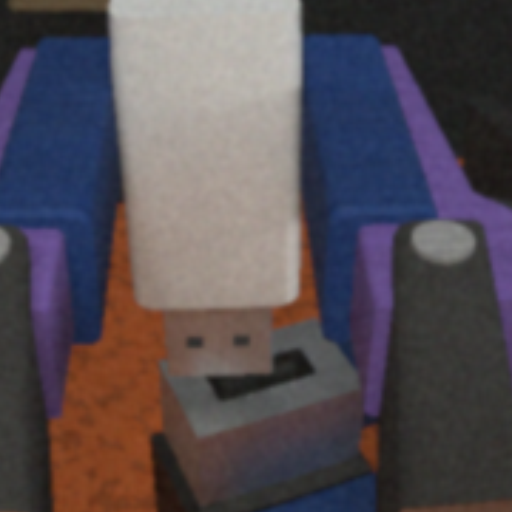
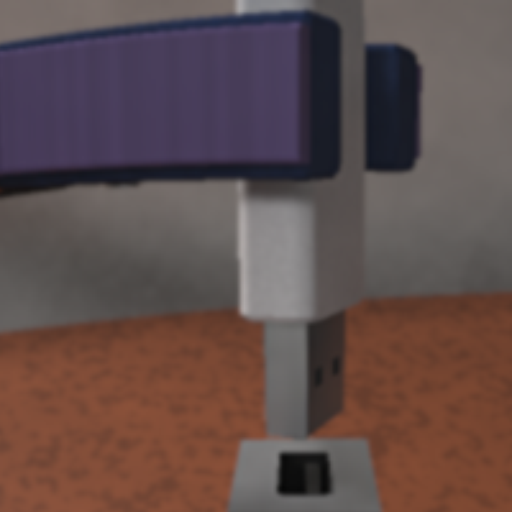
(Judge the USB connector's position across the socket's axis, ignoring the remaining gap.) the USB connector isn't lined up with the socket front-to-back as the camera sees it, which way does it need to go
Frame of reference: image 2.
forward, toward the camera
